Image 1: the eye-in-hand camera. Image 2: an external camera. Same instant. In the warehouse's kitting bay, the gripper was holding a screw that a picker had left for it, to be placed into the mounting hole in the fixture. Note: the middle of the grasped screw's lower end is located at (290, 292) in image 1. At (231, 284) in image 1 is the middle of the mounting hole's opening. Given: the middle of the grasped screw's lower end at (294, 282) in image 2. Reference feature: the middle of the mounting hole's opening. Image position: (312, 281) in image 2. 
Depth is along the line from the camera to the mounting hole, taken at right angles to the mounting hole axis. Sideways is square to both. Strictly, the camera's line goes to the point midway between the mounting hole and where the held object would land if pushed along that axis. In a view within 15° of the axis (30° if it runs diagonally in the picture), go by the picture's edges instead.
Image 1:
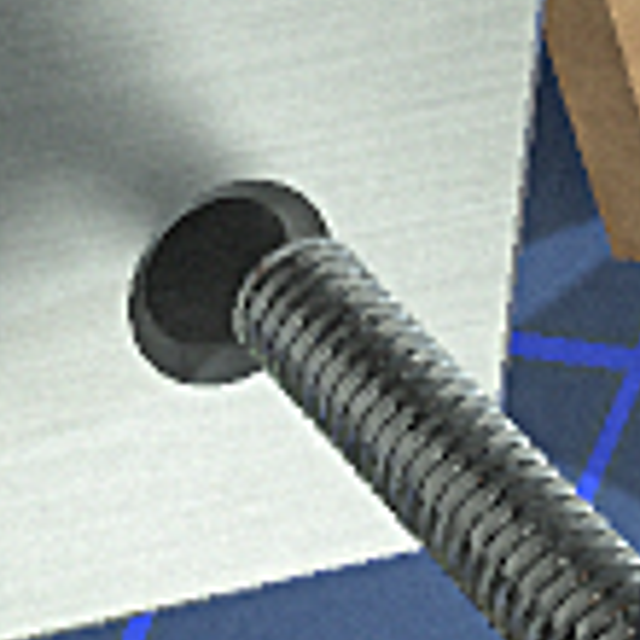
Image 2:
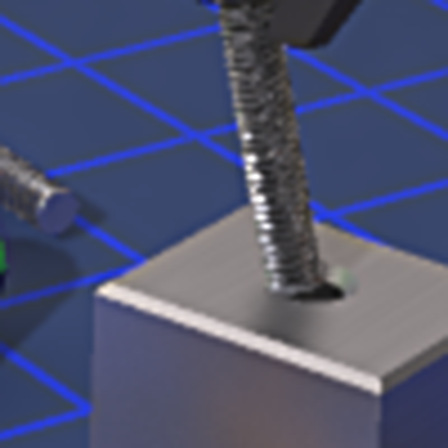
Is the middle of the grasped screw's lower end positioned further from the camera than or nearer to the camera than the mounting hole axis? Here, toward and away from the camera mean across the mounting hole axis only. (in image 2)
nearer
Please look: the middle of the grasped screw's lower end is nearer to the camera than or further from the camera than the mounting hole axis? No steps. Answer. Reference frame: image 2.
nearer
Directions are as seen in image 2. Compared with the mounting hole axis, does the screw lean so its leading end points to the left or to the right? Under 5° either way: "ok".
right
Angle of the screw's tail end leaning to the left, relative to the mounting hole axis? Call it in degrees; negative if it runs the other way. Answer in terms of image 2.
+12
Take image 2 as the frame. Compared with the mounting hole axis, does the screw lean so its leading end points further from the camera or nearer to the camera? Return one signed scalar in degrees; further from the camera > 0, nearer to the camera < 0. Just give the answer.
-1
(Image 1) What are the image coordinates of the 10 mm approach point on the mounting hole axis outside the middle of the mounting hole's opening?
(314, 363)
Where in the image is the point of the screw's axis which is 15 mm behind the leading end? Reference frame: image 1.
(437, 452)
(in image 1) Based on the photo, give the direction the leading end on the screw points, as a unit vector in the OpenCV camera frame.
[-0.42, -0.64, 0.64]
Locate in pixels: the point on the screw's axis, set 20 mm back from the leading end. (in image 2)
(270, 144)
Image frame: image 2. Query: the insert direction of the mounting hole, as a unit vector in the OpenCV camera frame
[0.00, 0.91, 0.42]
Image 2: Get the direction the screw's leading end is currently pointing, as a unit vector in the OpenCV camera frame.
[0.20, 0.91, 0.36]
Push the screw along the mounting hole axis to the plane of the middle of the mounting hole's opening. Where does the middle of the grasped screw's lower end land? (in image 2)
(294, 288)
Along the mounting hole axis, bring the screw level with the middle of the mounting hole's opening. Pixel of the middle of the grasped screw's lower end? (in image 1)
(283, 285)
